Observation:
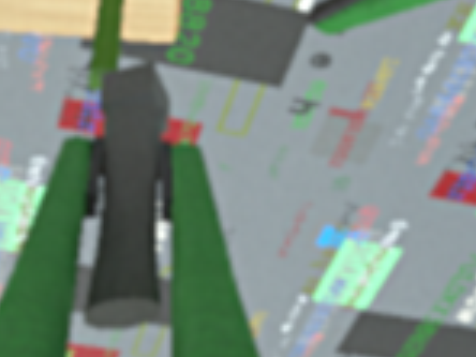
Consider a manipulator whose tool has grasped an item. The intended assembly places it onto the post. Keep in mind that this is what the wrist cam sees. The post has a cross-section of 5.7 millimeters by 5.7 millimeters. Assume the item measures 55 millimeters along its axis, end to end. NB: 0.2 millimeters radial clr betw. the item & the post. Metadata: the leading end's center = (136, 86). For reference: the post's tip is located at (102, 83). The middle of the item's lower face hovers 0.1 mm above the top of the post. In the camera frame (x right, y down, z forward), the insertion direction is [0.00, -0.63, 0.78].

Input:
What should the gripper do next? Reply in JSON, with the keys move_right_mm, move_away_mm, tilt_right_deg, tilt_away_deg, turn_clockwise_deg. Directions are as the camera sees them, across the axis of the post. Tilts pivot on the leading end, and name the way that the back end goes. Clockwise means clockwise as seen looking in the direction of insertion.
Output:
{"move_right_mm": -6.8, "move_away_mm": 0.0, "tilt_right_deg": 0, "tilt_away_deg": 0, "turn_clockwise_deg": 23}
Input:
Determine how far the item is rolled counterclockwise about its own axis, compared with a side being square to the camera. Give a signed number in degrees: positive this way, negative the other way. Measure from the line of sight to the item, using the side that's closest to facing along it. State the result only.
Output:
+23
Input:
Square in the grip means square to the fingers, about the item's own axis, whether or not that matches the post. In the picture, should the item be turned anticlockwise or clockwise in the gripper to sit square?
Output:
clockwise
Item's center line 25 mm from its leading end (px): (130, 175)
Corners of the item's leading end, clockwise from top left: (100, 72), (153, 59), (171, 99), (120, 112)
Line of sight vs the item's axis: 40 deg
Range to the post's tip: 18.1 cm
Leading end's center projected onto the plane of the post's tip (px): (136, 85)
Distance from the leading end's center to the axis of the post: 7 mm
